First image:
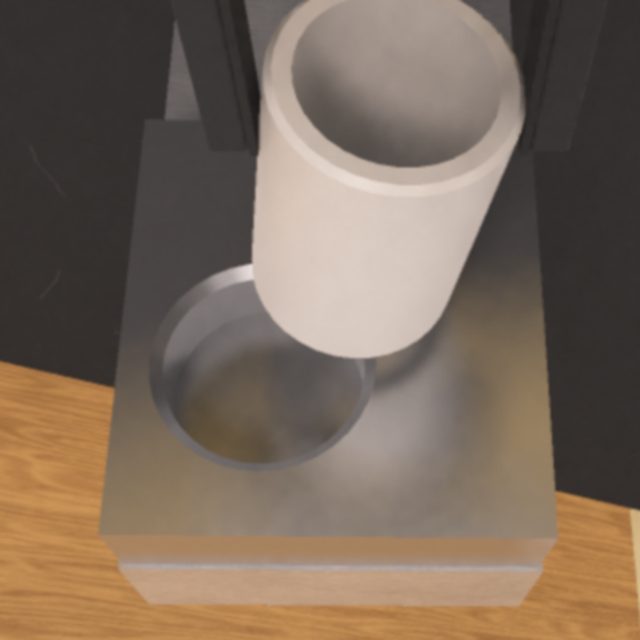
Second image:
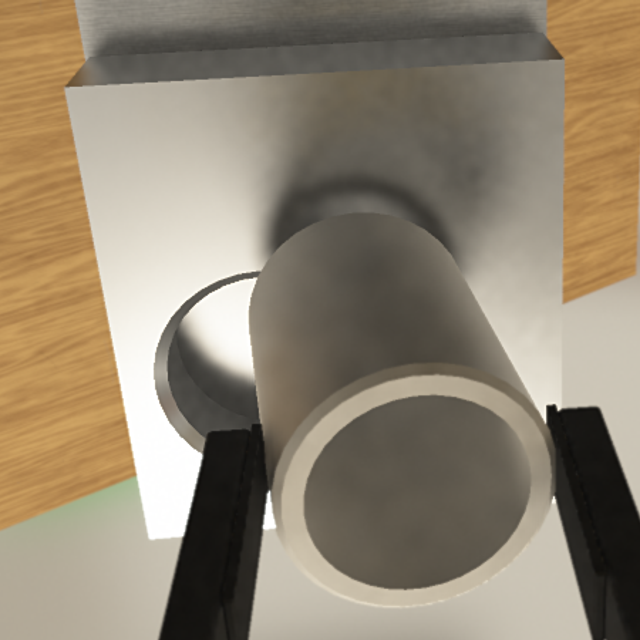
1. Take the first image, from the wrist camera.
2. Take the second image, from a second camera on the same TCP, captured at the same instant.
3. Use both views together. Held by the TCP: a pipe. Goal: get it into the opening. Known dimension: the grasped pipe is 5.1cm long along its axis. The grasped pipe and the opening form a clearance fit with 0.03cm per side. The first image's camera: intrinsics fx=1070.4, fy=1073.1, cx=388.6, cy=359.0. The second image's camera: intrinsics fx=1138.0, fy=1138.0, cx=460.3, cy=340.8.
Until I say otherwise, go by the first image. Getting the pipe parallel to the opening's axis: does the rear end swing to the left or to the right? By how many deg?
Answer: left, 6°

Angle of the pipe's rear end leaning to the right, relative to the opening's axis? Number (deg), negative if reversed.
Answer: 6

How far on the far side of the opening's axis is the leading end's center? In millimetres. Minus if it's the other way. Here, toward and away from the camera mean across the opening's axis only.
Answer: 12.8

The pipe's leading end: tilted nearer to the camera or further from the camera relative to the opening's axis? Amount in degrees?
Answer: further, 1°

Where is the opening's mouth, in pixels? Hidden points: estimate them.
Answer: [262, 363]

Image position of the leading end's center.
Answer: [353, 265]

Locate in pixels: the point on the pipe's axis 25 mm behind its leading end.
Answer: [372, 186]

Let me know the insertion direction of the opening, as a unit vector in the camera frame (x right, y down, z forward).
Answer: [-0.03, 0.41, 0.91]

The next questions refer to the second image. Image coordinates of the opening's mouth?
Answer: [272, 377]

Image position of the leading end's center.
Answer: [359, 316]

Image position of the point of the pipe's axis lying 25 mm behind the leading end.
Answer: [385, 392]

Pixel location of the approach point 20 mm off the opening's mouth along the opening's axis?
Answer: [267, 439]

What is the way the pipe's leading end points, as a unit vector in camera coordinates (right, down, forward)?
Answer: [-0.22, -0.44, 0.87]

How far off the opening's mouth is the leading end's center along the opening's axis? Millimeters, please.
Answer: 9.1 mm

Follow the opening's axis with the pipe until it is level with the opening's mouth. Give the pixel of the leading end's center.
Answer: [358, 293]

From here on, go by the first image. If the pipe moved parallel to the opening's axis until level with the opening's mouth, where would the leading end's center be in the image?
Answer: [353, 290]
